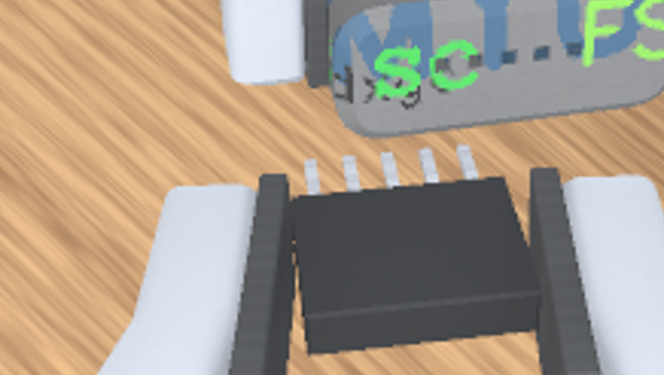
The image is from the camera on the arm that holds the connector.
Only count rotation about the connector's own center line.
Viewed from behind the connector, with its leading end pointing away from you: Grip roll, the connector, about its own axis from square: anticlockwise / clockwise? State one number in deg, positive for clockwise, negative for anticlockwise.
1
